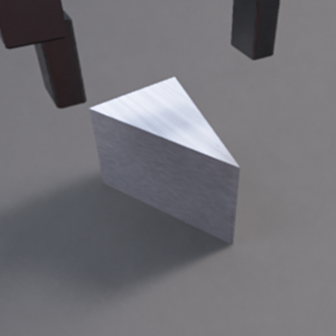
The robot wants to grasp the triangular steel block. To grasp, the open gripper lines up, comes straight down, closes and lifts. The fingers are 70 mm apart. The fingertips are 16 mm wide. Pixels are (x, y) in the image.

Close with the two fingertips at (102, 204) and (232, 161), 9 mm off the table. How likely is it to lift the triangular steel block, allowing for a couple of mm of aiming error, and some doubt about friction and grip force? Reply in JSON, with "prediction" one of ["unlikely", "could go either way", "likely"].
{"prediction": "likely"}
